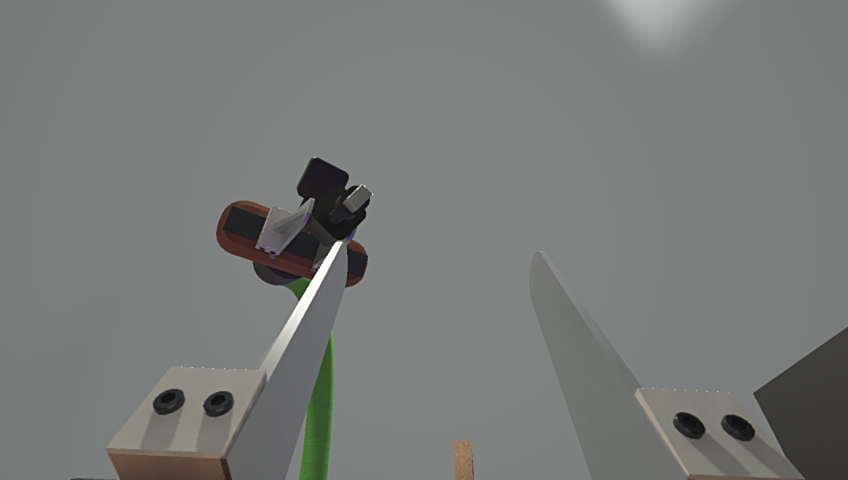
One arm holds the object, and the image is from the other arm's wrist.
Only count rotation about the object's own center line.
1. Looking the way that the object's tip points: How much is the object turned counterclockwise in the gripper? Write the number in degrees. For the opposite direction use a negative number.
25.7

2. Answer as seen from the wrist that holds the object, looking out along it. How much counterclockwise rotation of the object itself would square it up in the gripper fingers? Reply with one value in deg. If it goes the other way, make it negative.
-25.7

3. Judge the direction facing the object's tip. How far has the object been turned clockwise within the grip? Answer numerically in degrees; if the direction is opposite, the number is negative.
25.7
